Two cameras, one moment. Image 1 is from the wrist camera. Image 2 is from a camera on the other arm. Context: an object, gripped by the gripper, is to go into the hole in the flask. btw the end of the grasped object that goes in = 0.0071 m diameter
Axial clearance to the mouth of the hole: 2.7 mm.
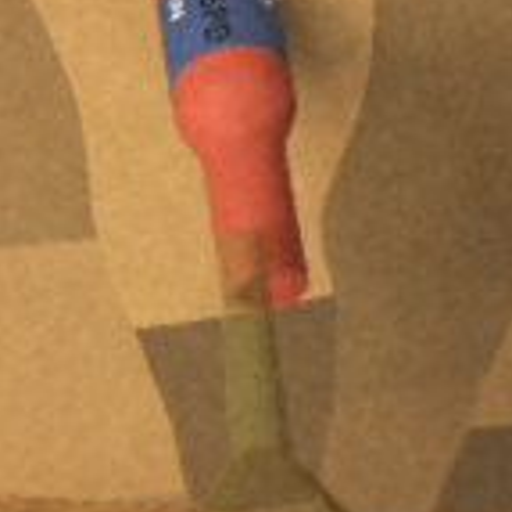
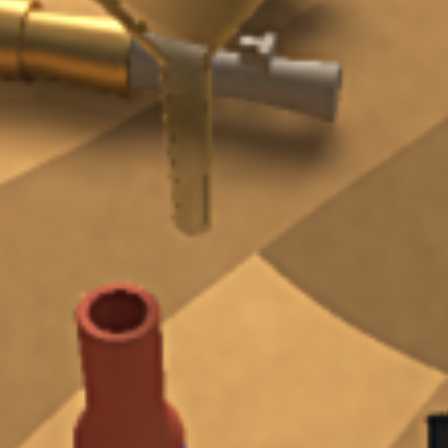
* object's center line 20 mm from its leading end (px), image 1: [255, 395]
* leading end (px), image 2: [193, 223]
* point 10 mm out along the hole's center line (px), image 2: [113, 259]
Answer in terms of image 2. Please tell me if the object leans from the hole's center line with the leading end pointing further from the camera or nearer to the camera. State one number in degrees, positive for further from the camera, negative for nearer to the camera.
-4
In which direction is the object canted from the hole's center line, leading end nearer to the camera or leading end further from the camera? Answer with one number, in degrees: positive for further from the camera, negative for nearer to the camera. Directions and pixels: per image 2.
-4
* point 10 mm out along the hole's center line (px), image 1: [278, 359]
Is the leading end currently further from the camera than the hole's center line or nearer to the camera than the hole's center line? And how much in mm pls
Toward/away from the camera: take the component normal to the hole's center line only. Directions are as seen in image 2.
14.7 mm further
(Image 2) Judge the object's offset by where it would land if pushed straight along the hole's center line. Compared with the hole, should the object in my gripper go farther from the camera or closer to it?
It should go closer to the camera.
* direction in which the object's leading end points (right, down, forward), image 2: [-0.02, 0.68, 0.74]
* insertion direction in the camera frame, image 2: [-0.04, 0.62, 0.78]
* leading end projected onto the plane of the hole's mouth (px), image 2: [193, 236]
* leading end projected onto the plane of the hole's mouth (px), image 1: [237, 220]
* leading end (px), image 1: [241, 240]
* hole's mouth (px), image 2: [118, 311]
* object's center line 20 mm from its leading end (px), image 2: [187, 106]
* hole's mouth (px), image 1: [267, 291]
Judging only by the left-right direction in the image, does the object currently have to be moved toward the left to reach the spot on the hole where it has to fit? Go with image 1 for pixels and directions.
No
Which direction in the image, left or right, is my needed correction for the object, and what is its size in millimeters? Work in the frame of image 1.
Right, 2.2 mm
